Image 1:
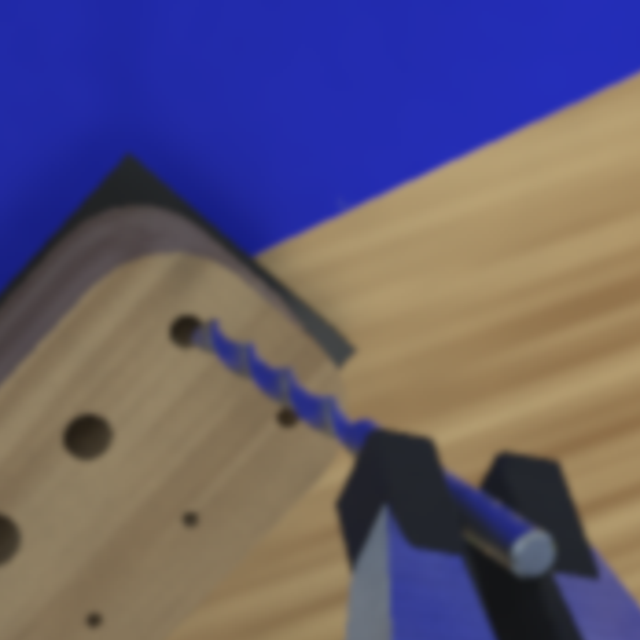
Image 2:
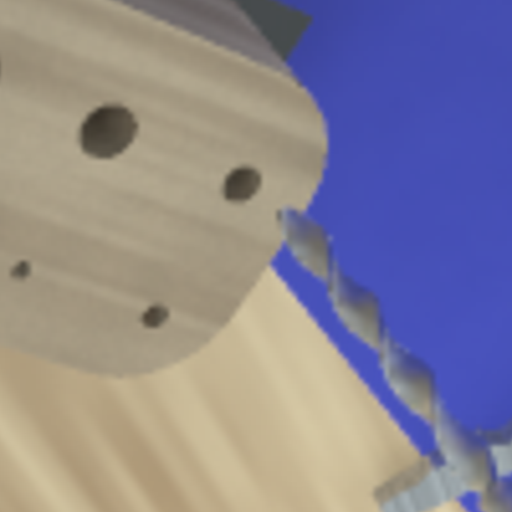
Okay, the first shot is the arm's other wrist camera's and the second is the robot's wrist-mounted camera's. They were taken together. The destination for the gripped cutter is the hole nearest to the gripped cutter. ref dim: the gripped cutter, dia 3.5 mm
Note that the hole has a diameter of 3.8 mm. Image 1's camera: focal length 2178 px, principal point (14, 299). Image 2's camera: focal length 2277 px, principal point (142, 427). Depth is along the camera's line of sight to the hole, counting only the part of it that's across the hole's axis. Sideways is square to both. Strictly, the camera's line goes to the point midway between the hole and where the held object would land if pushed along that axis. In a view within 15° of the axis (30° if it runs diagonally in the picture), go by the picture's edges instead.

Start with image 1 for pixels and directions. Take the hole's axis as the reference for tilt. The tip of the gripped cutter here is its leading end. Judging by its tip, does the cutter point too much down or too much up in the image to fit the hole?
down
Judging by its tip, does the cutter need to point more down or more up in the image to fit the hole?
up
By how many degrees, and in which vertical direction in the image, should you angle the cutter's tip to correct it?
4° up
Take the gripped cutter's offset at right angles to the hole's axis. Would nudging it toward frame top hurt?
Yes
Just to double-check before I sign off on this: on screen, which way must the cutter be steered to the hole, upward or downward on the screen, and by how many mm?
Downward, 2.1 mm
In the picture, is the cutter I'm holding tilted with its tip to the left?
Yes
